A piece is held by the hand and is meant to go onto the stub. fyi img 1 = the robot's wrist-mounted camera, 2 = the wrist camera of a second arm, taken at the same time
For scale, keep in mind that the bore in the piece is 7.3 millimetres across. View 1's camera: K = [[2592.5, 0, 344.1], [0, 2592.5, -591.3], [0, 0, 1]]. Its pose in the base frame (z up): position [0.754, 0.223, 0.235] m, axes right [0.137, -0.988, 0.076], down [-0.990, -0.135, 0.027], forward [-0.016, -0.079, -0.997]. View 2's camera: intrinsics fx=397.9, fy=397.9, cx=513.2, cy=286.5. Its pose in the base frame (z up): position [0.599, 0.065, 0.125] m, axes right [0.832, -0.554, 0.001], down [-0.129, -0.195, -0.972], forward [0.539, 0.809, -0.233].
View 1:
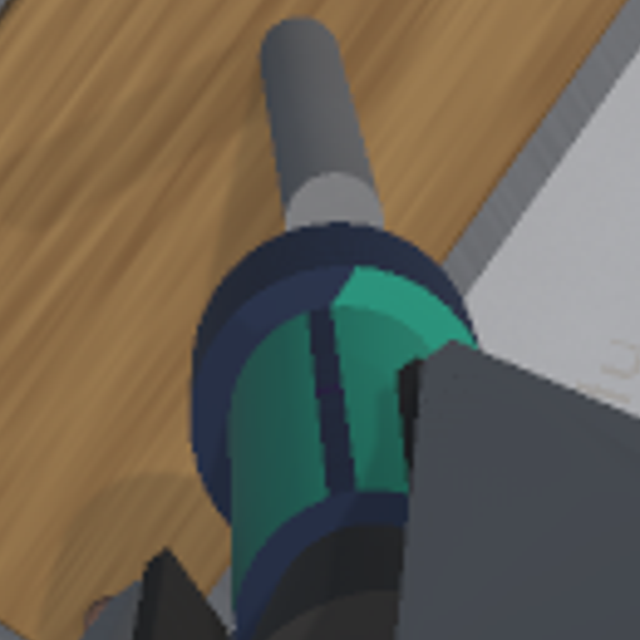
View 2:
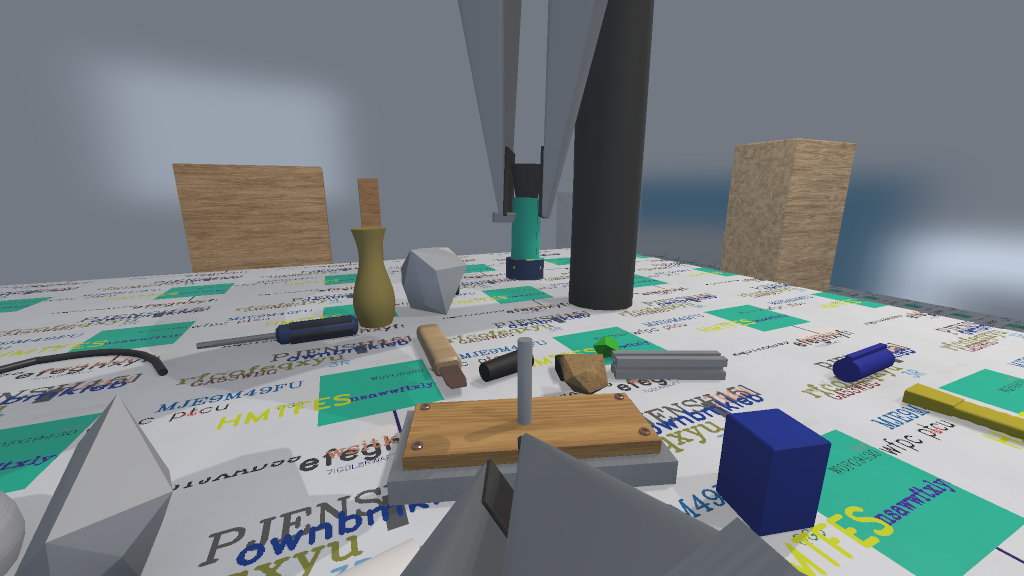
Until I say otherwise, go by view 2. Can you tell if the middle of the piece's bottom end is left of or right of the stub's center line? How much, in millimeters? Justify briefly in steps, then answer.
Leading end at (524, 277), stub at (525, 339)
Gap along the axis ≈ 27.9 mm
Pushed straight on, it lands at (524, 337)
Its miss has a component of 0.9 px left
Scale that way ≈ 2.21 px/mm
Offset = 0.9 / 2.21 = 0.4 mm
=> Left, 0.4 mm

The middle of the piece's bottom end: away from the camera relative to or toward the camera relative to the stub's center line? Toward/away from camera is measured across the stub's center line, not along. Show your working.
View 2: leading end at (524, 277), stub at (525, 339)
View 1: leading end at (335, 365), stub at (334, 221)
Let g be the gap along the axis, d the offset away from view 2's camera, and s the offset to the right in view 2
s ≈ -0.4 mm
In view 2 it looks 26.9 mm out along the axis: 0.93 g + 0.36 d = 26.9
In view 1 it looks 7.7 mm out along the axis: 0.33 g - 0.77 d - 0.54 s = 7.7
Solving: g = 28.0 mm, d = 2.3 mm
=> Away

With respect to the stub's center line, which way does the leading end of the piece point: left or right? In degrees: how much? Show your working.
Leading end at (524, 277)
30 mm back along its center line: (526, 208)
If it were straight, that would be at (525, 208)
The difference has a component of 1.5 px right
At about 2.36 px/mm, that's 1.5 / 2.36 = 0.6 mm
Its back end leans asin(0.6 / 30) = 1° that way, so its leading end points left
=> Left, 1°

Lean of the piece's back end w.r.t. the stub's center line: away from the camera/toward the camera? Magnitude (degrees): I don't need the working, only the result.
Away, 3°
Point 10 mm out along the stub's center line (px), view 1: (345, 274)
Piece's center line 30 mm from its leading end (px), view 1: (365, 589)
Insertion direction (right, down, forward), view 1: [-0.08, -0.03, 1.00]
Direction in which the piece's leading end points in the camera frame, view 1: [-0.05, 0.03, 1.00]
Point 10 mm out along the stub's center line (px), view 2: (525, 318)
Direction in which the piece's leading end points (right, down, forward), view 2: [-0.02, 0.98, 0.18]
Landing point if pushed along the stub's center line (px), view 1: (305, 203)
